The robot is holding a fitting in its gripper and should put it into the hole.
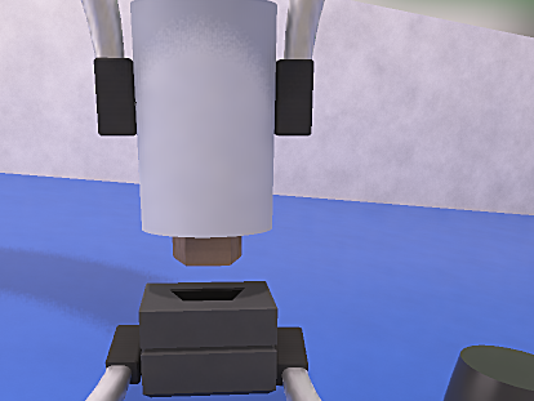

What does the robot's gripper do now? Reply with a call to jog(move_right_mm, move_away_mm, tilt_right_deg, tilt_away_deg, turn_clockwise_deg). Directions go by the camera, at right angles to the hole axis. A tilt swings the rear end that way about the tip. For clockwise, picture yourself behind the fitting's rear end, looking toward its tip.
jog(-0.2, 0.1, 0, 0, 0)

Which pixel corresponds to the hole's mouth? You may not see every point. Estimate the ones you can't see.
(207, 294)

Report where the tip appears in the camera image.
(208, 261)

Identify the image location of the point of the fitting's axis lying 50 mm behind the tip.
(204, 52)

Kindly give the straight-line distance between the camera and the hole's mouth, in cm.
15.4 cm

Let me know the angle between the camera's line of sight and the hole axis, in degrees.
73°

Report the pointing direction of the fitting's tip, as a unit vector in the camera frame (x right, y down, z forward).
[0.00, 0.96, 0.29]

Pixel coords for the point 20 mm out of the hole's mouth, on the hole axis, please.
(206, 218)

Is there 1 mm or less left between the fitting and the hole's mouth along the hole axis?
No

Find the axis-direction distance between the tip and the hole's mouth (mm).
9 mm

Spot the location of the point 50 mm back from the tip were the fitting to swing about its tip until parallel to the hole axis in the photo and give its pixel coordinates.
(204, 52)

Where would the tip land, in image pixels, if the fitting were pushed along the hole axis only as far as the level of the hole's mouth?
(208, 294)
